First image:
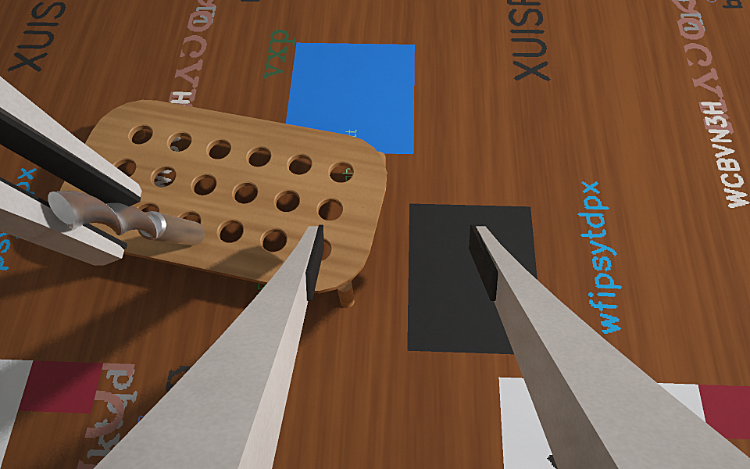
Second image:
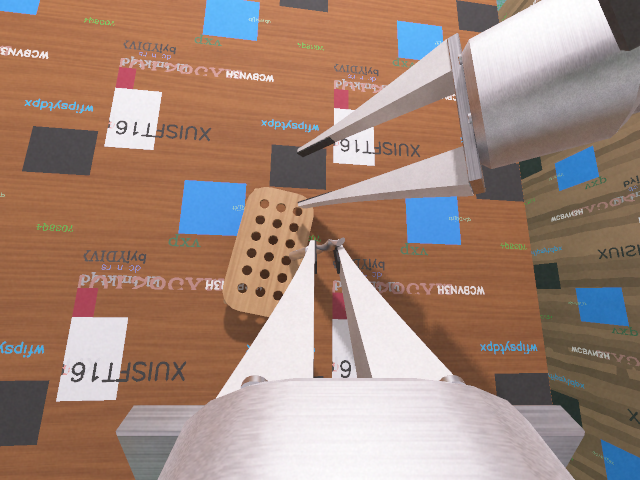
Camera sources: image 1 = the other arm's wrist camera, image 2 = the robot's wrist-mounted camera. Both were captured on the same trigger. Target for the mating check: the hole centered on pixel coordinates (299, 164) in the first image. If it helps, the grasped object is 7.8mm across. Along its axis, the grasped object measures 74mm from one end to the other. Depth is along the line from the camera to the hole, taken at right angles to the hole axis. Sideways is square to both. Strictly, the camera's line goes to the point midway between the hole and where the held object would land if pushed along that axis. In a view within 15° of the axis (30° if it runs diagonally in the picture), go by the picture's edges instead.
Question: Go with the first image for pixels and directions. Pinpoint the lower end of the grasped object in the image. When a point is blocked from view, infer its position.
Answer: (193, 233)
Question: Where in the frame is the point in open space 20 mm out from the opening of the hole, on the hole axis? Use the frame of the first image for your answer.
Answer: (290, 130)
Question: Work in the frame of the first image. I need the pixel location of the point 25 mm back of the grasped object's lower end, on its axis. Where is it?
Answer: (162, 227)
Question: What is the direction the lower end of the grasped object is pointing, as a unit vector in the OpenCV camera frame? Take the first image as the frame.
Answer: [0.03, 0.07, 1.00]
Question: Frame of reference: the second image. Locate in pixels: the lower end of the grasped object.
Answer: (292, 256)
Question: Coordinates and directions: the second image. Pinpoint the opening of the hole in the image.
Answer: (260, 219)
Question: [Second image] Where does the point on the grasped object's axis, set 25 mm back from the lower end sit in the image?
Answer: (305, 252)
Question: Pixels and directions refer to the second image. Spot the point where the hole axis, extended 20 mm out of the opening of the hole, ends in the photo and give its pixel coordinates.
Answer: (257, 213)
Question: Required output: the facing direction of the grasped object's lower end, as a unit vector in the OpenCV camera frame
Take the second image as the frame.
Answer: [-0.47, 0.16, 0.87]
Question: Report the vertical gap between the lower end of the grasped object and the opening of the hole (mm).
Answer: 2.8 mm
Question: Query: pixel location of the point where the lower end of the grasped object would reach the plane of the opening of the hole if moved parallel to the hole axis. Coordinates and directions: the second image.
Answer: (292, 256)
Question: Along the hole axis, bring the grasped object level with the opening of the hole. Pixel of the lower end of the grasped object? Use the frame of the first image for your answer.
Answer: (196, 237)
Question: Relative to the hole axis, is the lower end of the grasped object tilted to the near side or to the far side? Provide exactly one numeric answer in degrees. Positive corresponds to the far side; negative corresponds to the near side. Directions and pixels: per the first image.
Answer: 20
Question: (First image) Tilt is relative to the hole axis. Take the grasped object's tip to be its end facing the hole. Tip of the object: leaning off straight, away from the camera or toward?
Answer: Away
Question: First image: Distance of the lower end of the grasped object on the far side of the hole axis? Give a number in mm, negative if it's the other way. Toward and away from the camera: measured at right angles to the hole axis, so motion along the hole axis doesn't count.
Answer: -11.1
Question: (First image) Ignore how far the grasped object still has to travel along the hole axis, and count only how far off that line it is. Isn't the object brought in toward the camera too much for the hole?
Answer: Yes
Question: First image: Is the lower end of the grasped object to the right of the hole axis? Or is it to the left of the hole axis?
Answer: Left
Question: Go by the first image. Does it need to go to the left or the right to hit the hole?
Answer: right
